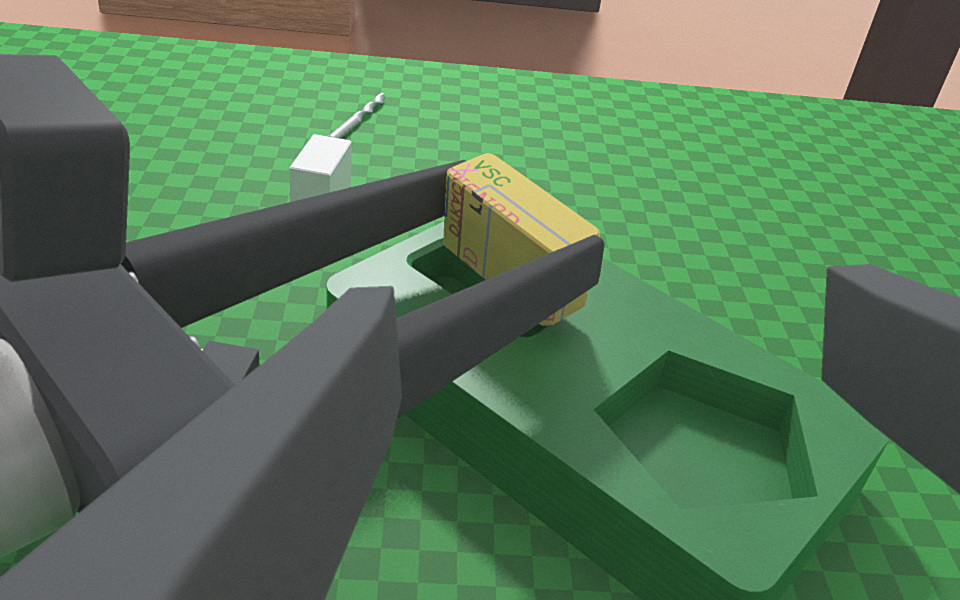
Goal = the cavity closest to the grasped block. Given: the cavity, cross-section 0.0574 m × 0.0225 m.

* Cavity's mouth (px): [484, 284]
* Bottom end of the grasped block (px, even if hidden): [512, 272]
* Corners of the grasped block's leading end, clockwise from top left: [441, 242], [482, 223], [586, 304], [545, 328]
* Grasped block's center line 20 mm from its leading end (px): [517, 227]
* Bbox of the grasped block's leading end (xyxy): [441, 223, 586, 328]
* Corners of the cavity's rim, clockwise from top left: [406, 259], [449, 238], [565, 310], [524, 337]
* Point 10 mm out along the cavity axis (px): [487, 261]
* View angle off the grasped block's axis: 49°
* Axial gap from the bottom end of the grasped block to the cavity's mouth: 0.81 cm
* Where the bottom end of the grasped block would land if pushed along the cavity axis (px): [509, 290]
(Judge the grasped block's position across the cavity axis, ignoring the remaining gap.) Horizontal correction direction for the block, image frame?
left
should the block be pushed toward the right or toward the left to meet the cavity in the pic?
toward the left
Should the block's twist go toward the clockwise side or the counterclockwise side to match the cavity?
counterclockwise
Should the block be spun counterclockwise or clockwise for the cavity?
Counterclockwise
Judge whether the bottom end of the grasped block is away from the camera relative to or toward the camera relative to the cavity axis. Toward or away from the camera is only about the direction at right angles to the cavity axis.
Toward
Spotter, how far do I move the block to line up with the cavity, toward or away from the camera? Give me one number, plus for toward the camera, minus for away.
-1.9 mm
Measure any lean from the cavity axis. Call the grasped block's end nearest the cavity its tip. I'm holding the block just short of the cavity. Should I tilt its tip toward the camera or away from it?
Toward the camera.
